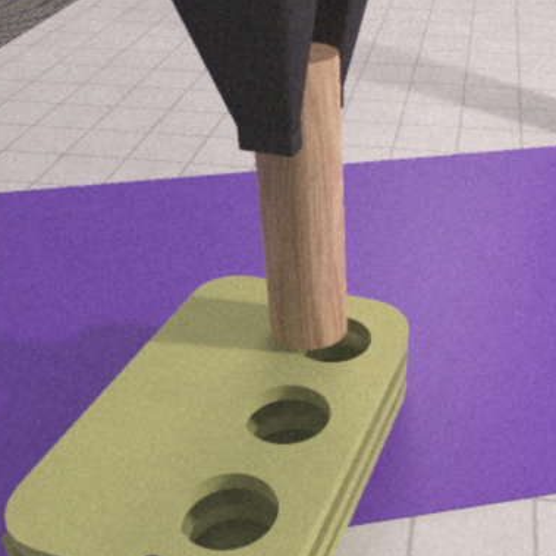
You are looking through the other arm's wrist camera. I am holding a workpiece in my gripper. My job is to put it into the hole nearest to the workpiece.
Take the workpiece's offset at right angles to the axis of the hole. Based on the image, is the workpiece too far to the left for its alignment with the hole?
Yes
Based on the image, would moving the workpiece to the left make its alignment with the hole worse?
Yes
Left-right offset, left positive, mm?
10 mm
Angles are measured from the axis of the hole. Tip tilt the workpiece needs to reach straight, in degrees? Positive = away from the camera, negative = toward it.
+4.0°
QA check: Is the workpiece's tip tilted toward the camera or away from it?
The tip is tilted 4.0° toward the camera.
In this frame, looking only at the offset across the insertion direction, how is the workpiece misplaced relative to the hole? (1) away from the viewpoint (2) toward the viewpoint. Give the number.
1
